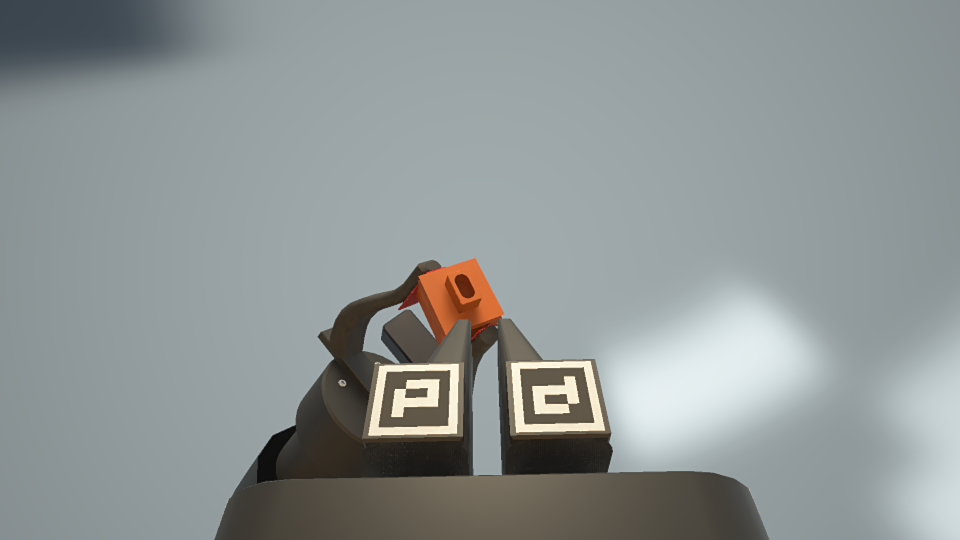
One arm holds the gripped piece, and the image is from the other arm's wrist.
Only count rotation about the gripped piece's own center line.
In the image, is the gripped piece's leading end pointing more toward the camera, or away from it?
Toward

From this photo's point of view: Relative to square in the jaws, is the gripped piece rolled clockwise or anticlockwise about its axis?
Clockwise
